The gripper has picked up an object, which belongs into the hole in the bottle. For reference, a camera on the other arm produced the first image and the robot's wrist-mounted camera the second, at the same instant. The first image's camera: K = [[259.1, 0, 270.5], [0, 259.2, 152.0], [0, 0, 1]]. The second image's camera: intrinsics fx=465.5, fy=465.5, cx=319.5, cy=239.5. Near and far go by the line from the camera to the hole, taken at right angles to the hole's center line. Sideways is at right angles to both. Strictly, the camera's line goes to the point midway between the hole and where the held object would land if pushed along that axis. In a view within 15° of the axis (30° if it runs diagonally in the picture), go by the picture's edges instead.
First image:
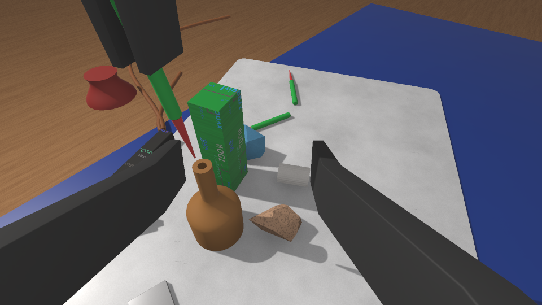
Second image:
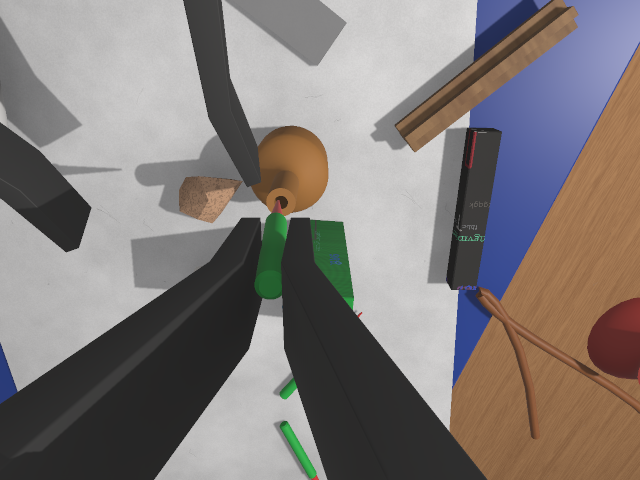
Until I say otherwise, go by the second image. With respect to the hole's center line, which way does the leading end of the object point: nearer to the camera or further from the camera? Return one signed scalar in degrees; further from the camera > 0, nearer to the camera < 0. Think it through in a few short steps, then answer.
Leading end at (278, 201)
50 mm back along its center line: (274, 238)
If it were straight, that would be at (263, 250)
The difference has a component of 14.1 px nearer to the camera
At about 3.14 px/mm, that's 14.1 / 3.14 = 4.5 mm
Its tail end leans asin(4.5 / 50) = 5° that way, so its leading end points further from the camera
Final answer: 5

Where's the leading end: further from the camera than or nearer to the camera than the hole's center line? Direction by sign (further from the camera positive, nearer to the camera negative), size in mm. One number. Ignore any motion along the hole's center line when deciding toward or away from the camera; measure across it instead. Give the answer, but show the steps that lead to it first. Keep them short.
The second image: leading end at (278, 201), hole at (281, 202)
The first image: leading end at (194, 157), hole at (202, 165)
Let g be the gap along the axis, d the offset away from the second image's camera, and s the offset to the right in the second image
s ≈ -1.3 mm
In the second image it looks -0.1 mm out along the axis: 0.3 g + 0.95 d + 0.01 s = -0.1
In the first image it looks 5.8 mm out along the axis: 0.68 g + 0.38 d + 0.63 s = 5.8
Solving: g = 11.9 mm, d = -3.8 mm
Final answer: -3.8
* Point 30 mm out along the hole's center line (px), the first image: (192, 130)
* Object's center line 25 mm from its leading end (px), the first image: (180, 126)
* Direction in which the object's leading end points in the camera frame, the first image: [0.08, 0.65, 0.75]
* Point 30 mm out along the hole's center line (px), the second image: (274, 226)
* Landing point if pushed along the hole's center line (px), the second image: (280, 193)
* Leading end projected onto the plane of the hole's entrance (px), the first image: (198, 170)

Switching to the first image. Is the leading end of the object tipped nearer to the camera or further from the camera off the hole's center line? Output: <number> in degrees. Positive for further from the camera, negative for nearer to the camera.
1
